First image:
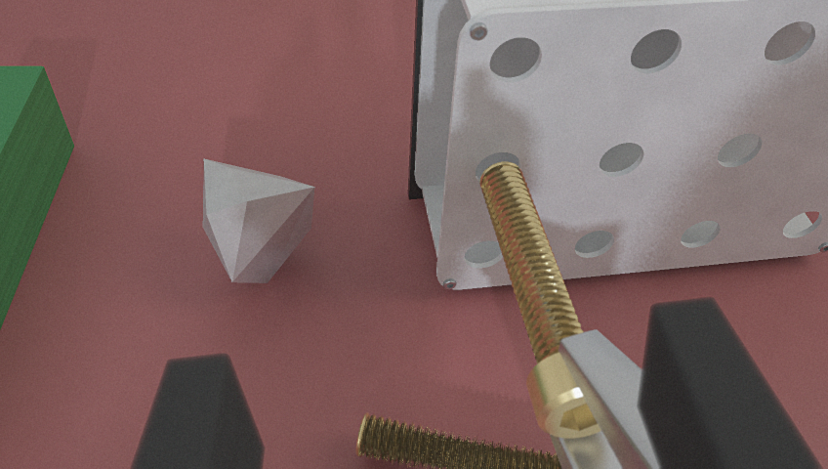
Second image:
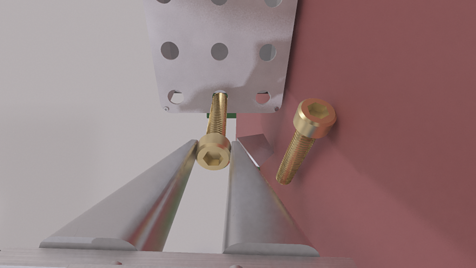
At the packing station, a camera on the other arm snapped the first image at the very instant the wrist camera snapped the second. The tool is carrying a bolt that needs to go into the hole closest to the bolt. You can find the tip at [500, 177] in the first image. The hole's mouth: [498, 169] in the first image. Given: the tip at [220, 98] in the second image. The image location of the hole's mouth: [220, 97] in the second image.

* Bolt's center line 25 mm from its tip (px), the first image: [517, 225]
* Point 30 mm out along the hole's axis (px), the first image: [518, 229]
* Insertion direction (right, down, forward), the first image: [-0.15, -0.73, 0.67]
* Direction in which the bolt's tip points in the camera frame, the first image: [-0.14, -0.70, 0.70]
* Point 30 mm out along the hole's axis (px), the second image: [220, 109]
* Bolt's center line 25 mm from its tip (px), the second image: [218, 109]
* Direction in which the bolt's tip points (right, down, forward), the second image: [-0.02, -0.55, 0.84]
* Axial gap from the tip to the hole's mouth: 4.0 mm
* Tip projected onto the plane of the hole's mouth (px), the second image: [220, 97]
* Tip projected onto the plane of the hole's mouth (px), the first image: [498, 169]
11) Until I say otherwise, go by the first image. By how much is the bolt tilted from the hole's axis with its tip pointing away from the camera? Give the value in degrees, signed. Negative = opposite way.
3
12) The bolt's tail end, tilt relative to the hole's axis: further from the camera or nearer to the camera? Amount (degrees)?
3° nearer
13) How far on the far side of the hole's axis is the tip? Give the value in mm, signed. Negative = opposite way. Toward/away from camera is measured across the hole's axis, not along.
0.0
